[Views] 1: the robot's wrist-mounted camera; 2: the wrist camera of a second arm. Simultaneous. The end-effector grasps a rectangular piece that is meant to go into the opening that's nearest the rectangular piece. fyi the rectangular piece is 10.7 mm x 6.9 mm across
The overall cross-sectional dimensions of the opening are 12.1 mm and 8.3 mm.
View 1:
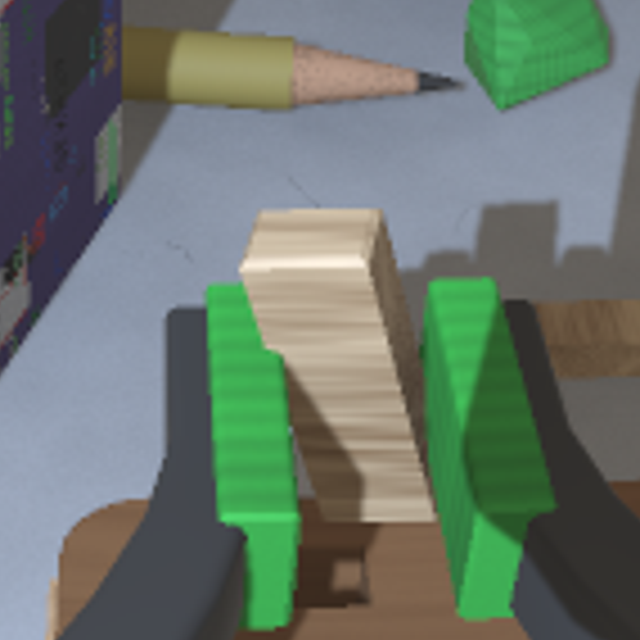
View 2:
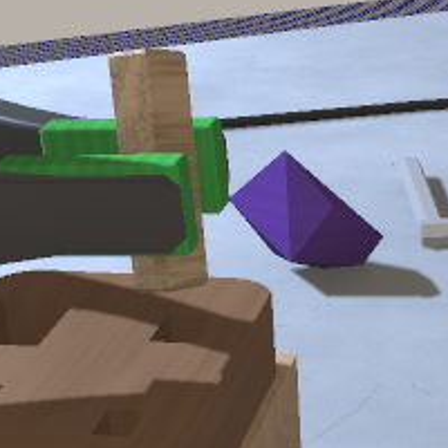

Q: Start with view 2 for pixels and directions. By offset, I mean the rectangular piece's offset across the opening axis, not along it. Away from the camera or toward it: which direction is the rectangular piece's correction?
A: Away from the camera.
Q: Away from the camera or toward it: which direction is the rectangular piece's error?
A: Toward the camera.
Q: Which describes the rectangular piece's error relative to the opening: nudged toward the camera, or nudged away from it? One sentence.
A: It's nudged toward the camera.
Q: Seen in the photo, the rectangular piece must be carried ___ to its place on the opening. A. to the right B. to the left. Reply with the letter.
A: A
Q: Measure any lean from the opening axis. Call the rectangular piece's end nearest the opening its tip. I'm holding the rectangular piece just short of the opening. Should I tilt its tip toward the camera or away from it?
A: Away from the camera.
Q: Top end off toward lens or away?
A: away
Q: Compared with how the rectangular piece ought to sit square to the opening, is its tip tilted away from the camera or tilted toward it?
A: Toward it
